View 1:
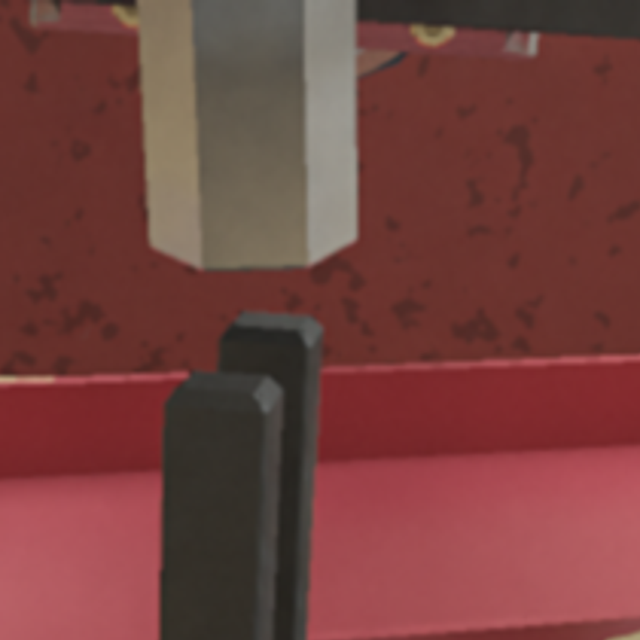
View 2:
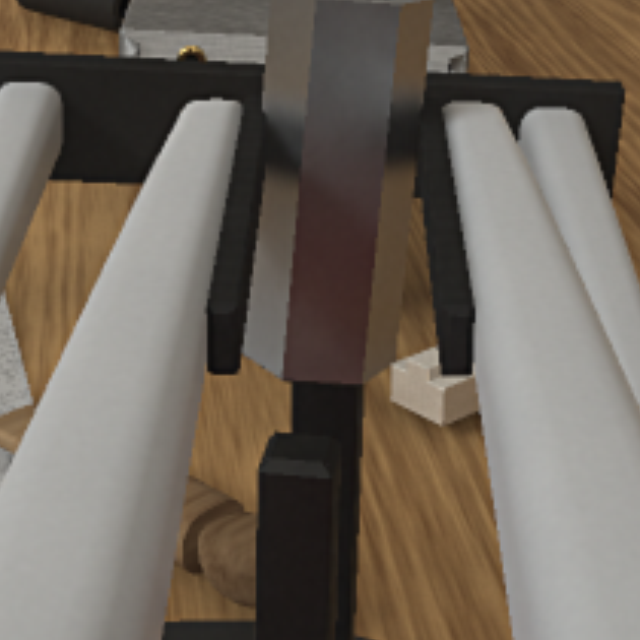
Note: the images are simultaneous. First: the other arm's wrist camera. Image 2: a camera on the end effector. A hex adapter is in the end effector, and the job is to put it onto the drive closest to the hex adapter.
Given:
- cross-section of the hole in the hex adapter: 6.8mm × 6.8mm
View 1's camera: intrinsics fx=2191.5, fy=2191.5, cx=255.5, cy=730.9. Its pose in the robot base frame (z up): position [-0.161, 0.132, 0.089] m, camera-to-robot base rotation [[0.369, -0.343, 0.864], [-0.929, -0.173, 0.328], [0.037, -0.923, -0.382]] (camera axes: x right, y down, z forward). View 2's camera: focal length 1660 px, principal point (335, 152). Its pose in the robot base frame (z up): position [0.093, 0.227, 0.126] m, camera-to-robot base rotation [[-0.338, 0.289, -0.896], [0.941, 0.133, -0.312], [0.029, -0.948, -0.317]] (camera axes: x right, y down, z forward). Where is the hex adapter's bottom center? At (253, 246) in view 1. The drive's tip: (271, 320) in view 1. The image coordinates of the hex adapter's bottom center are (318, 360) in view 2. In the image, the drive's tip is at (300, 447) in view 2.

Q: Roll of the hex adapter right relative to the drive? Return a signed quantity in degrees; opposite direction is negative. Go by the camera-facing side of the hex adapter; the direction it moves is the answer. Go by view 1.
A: +11
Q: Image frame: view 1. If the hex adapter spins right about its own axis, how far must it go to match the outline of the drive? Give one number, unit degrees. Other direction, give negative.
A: -11
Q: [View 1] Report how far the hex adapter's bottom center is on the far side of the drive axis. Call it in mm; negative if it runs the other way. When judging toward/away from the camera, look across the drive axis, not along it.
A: -4.7
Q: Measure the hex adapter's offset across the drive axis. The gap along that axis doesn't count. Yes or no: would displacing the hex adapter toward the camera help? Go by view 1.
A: No
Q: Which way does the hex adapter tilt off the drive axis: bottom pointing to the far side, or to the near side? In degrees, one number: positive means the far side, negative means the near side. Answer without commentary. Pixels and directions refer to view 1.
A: +5
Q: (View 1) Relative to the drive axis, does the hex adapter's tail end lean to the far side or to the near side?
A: near side
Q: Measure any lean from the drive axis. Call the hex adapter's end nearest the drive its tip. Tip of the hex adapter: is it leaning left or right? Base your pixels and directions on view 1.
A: Right.
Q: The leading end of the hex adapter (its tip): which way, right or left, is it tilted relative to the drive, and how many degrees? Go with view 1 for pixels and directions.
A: Right, 4°
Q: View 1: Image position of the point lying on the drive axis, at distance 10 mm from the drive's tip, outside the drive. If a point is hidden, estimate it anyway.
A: (277, 168)
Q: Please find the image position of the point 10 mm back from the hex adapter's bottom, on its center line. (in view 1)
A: (248, 88)
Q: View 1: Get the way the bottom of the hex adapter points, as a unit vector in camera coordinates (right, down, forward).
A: [0.03, 0.88, 0.47]
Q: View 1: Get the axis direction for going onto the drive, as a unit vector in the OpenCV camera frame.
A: [-0.04, 0.92, 0.38]
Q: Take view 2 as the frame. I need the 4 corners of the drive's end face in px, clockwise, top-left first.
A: (274, 429), (335, 435), (327, 465), (264, 459)
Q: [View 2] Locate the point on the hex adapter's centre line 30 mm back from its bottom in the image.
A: (351, 13)
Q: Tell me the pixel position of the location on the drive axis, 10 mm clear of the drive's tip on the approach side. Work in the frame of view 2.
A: (303, 338)
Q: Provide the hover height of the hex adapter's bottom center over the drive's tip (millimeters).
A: 5.7 mm
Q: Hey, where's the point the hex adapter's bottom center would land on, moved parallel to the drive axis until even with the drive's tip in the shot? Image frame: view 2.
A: (316, 420)
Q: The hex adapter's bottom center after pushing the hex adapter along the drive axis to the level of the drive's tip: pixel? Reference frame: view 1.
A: (250, 334)
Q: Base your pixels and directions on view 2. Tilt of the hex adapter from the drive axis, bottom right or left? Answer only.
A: left
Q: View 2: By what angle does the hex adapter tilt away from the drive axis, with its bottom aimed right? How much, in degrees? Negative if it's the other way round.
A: -4
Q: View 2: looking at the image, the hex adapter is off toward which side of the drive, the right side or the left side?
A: the right side
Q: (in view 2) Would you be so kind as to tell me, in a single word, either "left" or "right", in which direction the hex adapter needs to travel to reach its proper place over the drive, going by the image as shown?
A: left
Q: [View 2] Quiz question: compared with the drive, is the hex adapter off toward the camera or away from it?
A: Away from it
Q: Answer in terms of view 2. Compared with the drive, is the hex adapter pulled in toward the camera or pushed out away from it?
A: Pushed out
